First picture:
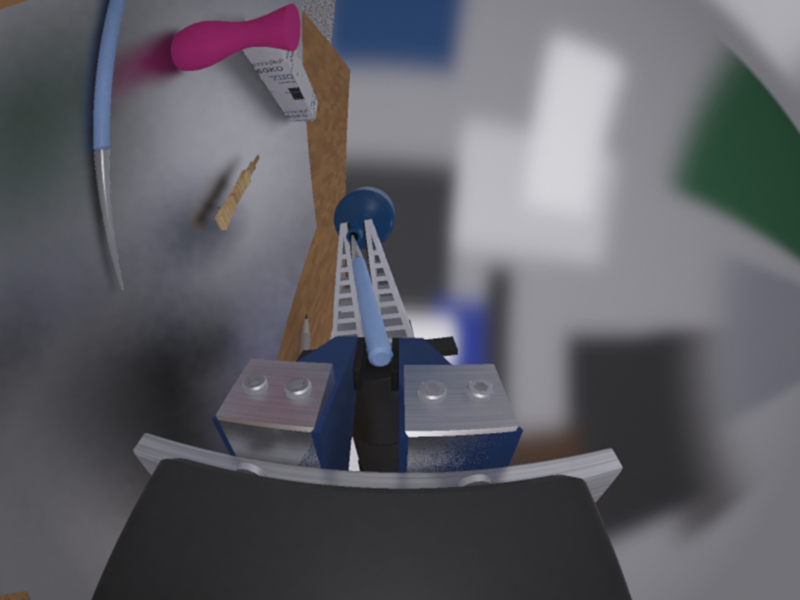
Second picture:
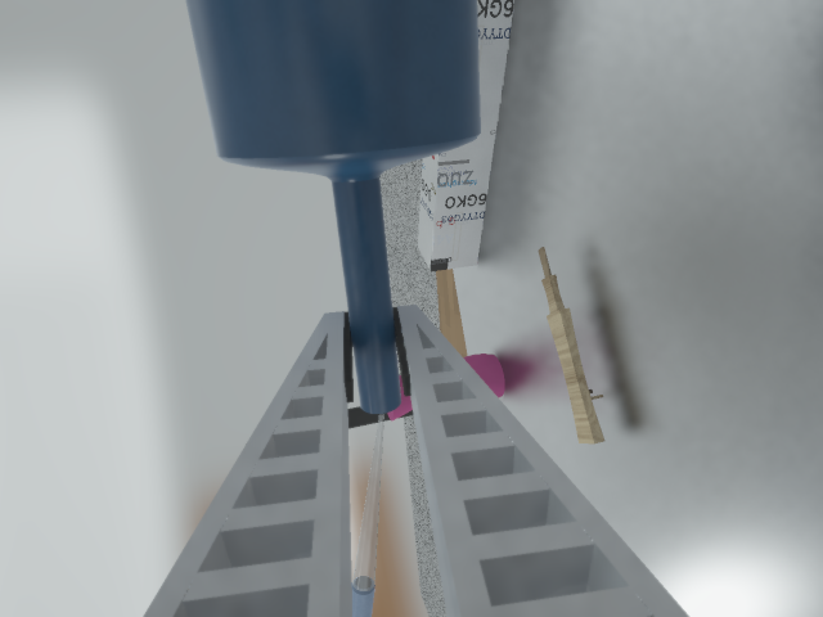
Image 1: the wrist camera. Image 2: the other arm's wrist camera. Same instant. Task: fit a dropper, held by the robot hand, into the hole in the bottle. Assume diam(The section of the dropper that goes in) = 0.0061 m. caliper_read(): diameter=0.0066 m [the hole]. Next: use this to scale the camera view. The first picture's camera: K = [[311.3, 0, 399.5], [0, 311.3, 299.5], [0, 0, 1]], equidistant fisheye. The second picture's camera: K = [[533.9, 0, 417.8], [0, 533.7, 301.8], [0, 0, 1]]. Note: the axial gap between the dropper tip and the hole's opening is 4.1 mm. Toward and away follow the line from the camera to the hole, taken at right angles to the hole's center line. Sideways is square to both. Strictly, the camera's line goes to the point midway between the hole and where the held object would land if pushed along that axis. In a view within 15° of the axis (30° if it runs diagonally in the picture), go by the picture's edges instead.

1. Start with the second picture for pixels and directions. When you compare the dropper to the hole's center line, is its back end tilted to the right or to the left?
Left

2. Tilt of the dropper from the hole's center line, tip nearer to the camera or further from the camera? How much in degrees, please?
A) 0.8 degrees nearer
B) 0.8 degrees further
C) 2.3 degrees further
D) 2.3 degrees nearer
C

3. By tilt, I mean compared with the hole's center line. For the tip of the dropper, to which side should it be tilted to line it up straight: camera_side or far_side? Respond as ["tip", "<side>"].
["tip", "camera_side"]

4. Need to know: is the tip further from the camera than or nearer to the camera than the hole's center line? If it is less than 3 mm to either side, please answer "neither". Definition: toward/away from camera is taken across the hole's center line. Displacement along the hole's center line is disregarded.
neither
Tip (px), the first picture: (352, 236)
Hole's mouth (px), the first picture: (353, 236)
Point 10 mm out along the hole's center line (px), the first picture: (351, 240)
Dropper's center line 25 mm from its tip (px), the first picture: (354, 247)
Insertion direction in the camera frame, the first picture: [0.00, -0.43, 0.90]
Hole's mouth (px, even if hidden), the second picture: (380, 402)
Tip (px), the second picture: (381, 414)
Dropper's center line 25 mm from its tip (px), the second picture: (372, 500)
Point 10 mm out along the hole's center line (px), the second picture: (384, 438)
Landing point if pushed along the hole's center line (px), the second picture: (380, 399)
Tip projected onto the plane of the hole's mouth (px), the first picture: (353, 234)
